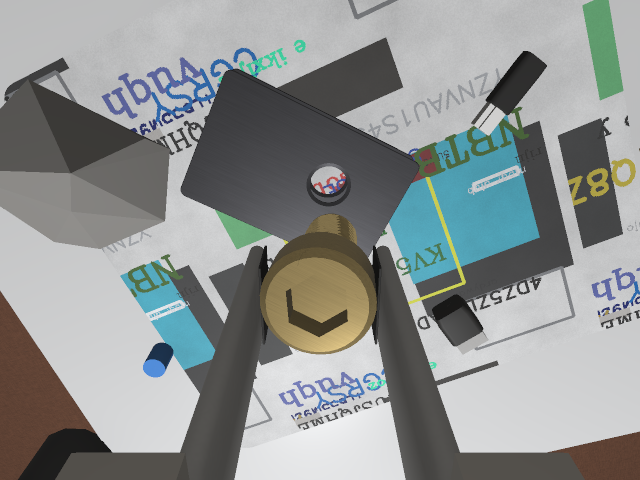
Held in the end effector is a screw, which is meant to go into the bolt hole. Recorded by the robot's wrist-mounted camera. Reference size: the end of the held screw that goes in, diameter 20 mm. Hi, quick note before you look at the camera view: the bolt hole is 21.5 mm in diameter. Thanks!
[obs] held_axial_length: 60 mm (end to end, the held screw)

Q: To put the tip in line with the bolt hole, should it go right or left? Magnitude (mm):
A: Right, 0.5 mm
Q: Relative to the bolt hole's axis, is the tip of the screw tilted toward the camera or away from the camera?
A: Away
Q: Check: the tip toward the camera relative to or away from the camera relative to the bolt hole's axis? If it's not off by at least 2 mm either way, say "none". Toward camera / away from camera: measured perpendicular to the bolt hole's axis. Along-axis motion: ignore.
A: Toward
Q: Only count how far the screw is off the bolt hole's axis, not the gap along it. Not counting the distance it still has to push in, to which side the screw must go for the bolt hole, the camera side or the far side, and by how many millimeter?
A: To the far side, 4.4 mm.
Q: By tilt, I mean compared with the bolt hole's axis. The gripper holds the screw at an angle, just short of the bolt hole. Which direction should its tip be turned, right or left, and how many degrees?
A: Left, 5 degrees
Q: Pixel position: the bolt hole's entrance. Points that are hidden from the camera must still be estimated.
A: [328, 185]
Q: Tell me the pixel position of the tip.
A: [331, 237]
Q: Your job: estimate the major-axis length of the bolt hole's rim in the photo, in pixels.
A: 38 px
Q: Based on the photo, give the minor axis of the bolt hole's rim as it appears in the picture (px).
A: 36 px
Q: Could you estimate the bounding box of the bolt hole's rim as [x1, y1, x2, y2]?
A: [310, 166, 347, 203]
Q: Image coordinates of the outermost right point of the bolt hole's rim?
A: [347, 183]
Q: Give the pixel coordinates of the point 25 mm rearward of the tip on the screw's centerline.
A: [326, 259]
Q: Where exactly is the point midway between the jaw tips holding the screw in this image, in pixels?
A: [319, 281]
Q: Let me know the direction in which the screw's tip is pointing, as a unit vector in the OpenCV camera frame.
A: [0.09, -0.30, 0.95]
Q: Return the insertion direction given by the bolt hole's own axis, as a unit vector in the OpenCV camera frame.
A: [0.00, -0.39, 0.92]
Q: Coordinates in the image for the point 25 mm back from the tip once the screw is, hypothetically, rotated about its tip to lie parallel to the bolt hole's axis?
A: [333, 265]
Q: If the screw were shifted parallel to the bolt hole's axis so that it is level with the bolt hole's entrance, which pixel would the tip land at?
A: [327, 177]
